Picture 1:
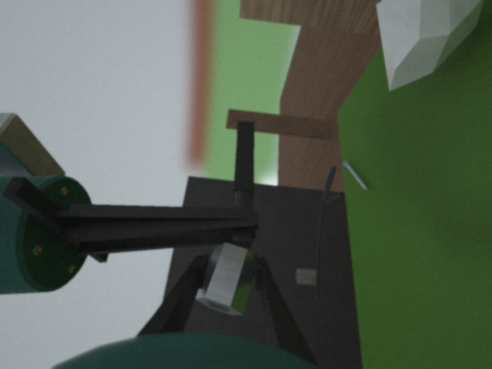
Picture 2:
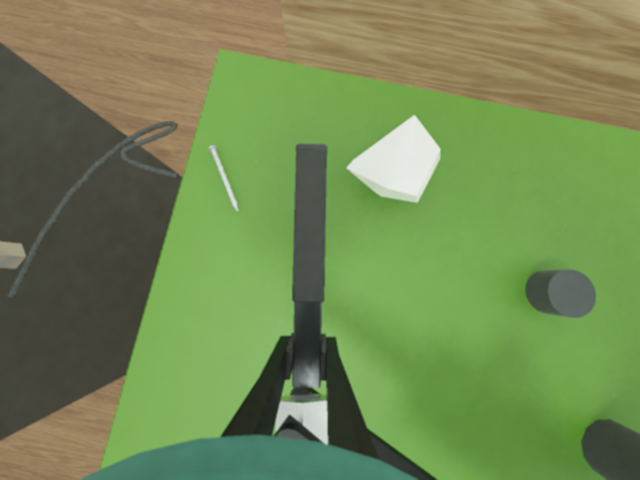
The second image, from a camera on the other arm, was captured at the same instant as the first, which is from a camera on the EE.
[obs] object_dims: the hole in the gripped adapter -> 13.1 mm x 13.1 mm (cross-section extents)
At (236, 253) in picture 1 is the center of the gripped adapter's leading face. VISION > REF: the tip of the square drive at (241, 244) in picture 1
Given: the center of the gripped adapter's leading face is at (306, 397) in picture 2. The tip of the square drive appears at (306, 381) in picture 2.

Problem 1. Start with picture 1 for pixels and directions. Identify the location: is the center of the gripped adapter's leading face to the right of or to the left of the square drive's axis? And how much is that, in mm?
Left, 3.2 mm
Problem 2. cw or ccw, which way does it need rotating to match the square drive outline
cw
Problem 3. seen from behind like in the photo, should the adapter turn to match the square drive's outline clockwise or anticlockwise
clockwise
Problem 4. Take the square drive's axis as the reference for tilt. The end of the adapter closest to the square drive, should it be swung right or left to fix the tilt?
It should be swung left.
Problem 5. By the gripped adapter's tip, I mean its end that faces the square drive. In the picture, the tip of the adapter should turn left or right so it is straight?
left
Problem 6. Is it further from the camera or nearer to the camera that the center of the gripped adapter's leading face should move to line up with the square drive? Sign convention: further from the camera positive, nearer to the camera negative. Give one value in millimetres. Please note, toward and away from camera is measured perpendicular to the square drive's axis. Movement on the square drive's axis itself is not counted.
0.1
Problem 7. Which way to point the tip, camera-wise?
Toward the camera.
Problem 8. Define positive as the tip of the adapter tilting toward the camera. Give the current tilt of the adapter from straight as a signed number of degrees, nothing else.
-3
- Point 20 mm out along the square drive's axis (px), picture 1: (240, 278)
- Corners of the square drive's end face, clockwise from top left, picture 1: (231, 240), (252, 241), (250, 248), (231, 247)
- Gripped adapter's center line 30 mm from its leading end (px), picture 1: (219, 304)
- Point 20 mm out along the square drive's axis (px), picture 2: (305, 428)
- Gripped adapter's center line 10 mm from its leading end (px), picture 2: (306, 423)
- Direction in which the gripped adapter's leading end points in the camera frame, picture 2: [-0.02, -0.93, 0.36]
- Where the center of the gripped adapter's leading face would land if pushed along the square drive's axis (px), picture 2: (306, 384)
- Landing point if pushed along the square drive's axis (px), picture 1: (236, 244)
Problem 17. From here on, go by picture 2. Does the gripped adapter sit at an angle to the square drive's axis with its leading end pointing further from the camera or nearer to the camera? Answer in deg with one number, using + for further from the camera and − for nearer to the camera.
15
